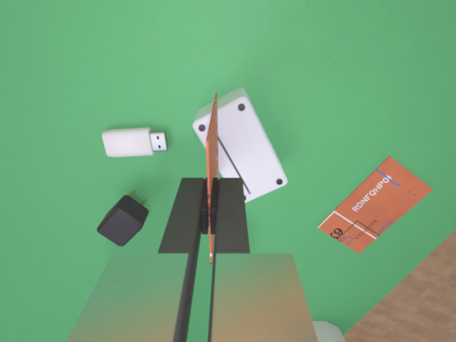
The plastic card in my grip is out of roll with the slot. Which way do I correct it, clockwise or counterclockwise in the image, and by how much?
Counterclockwise, by 28°.
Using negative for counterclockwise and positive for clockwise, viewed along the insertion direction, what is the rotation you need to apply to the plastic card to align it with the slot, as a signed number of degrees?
-28°
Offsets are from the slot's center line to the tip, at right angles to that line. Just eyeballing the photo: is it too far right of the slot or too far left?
It's too far left.
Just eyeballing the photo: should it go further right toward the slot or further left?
It should go further right.
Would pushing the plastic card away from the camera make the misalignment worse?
No
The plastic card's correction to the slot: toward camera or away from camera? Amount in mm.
Away from camera, 20.0 mm.
